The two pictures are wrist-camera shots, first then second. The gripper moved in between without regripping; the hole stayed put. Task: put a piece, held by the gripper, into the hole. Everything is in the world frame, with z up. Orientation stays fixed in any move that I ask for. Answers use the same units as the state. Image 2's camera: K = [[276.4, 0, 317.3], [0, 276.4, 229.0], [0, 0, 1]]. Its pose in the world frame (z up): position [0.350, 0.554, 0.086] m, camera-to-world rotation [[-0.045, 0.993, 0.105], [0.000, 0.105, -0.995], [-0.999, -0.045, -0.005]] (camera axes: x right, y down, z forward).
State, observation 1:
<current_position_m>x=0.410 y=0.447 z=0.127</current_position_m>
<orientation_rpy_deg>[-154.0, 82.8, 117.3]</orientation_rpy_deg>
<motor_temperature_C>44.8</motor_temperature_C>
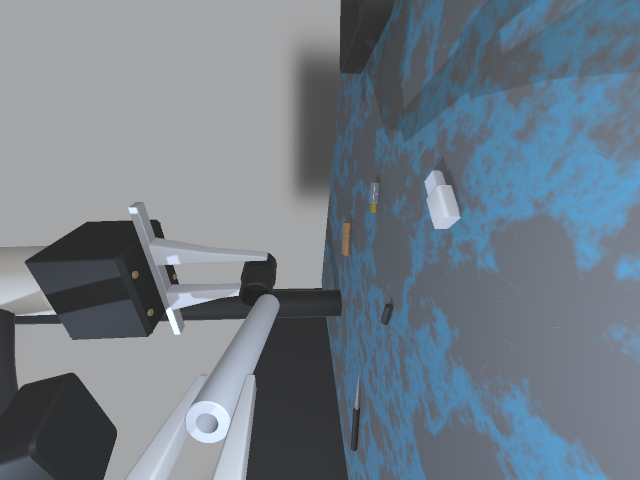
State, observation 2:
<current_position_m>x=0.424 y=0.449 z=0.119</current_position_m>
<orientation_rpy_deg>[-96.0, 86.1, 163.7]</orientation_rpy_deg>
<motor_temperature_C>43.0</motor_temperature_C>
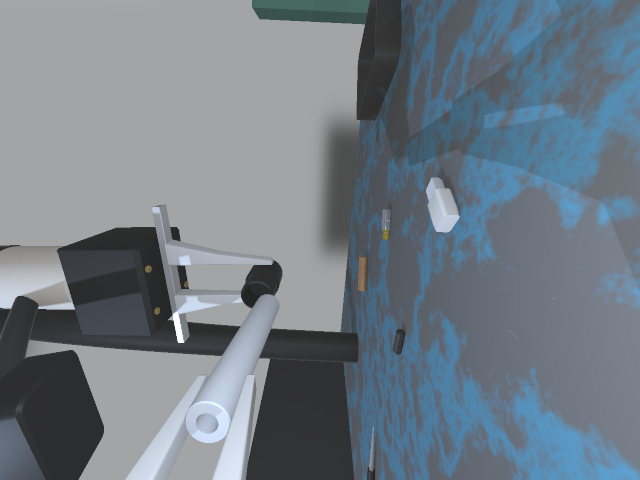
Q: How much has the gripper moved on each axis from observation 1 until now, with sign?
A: x=0.014 y=0.002 z=-0.008
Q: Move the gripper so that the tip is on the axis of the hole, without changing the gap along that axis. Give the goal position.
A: x=0.420 y=0.450 z=0.128
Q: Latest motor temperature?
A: 43.0 C
